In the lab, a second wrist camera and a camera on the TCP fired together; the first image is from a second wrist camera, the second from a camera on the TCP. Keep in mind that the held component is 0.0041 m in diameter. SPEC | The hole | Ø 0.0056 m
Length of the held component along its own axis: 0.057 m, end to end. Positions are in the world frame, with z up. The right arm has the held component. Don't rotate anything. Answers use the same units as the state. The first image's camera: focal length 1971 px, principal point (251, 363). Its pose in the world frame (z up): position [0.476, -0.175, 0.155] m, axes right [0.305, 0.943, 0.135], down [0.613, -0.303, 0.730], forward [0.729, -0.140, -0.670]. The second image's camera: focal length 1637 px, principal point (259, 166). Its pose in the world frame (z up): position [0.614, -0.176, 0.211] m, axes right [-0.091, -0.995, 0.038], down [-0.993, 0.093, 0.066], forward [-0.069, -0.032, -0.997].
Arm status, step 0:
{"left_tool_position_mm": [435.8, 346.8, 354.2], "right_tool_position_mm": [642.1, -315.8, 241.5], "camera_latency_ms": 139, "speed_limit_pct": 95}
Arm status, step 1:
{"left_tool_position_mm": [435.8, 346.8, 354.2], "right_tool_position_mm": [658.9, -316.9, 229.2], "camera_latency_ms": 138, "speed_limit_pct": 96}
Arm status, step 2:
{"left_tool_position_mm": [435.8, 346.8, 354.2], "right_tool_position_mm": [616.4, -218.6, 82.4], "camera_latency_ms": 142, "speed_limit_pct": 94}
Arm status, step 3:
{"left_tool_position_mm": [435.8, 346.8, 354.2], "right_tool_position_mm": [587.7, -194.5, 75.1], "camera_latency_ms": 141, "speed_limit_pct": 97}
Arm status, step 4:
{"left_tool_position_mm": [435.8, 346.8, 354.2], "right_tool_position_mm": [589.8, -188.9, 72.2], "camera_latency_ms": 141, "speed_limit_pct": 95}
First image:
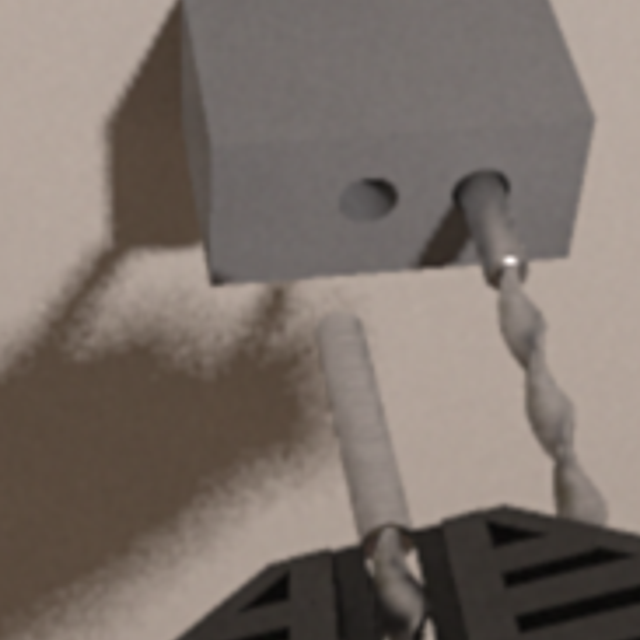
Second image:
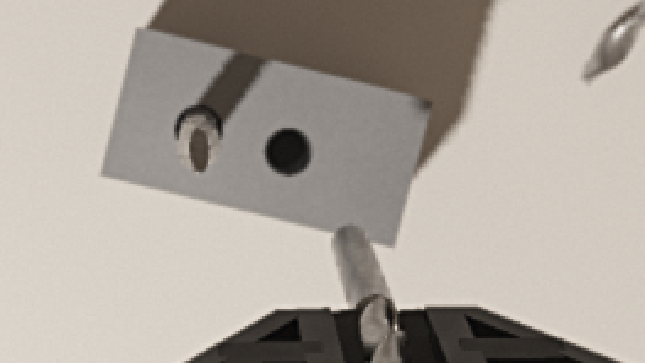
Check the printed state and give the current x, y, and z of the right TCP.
[589.8, -188.9, 72.2]
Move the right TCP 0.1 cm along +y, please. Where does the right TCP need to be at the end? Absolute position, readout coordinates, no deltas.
[589.8, -187.9, 72.2]
